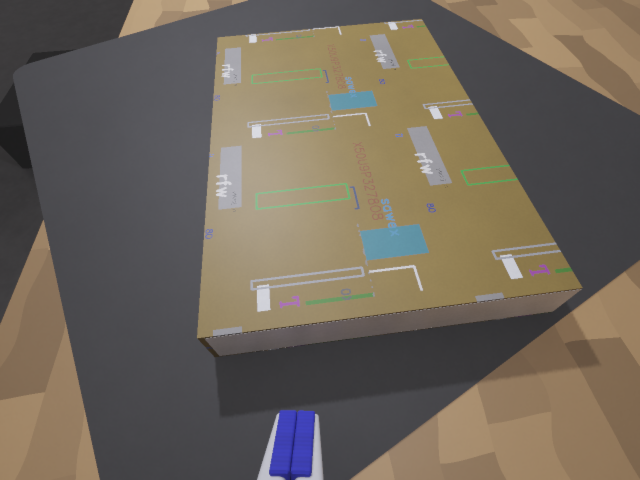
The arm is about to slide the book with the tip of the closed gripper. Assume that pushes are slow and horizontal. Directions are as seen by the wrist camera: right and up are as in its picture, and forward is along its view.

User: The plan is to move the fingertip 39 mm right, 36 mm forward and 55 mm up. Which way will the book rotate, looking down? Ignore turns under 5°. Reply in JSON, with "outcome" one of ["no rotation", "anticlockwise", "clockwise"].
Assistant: {"outcome": "anticlockwise"}

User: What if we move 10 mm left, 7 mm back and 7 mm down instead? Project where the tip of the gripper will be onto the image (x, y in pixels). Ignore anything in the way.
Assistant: [261, 468]

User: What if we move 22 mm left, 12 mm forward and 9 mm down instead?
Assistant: [234, 434]

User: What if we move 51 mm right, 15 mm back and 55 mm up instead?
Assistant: [493, 244]
